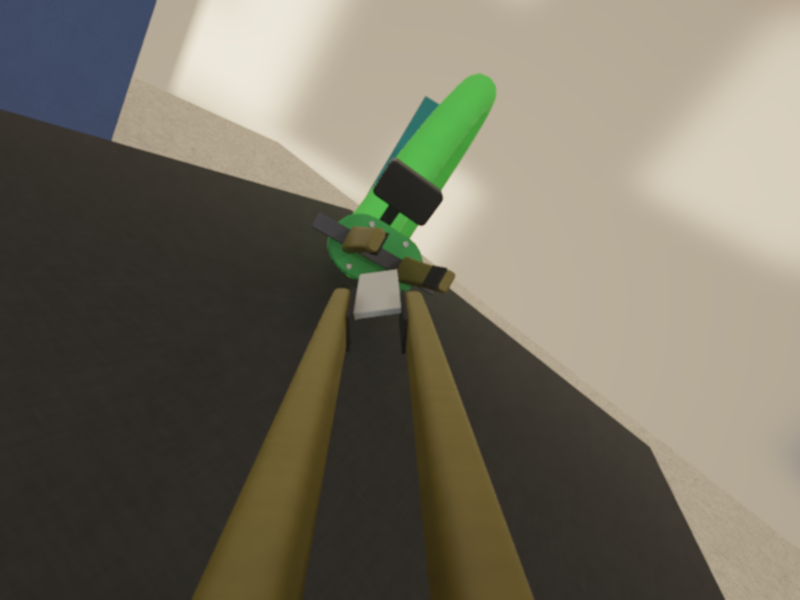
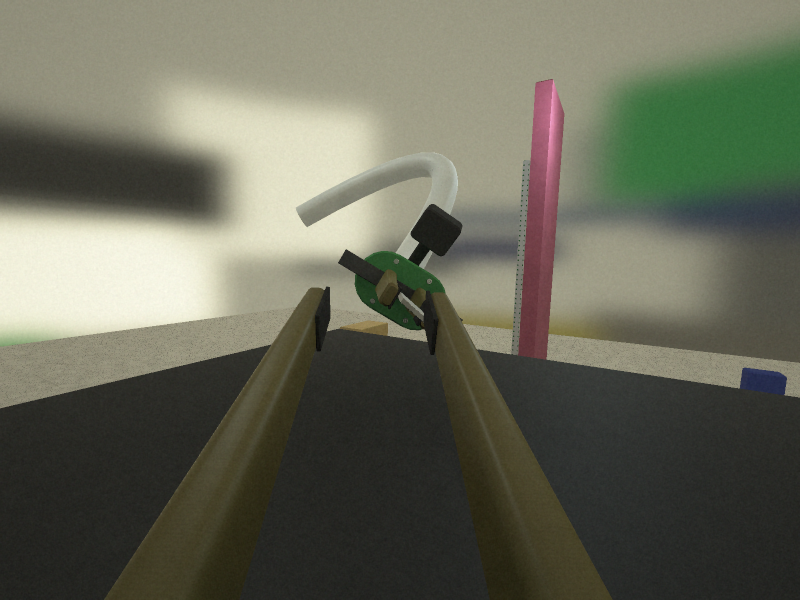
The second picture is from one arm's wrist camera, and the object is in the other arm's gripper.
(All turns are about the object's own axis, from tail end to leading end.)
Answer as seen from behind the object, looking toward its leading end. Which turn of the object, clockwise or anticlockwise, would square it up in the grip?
Clockwise
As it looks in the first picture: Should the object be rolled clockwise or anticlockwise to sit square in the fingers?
Clockwise
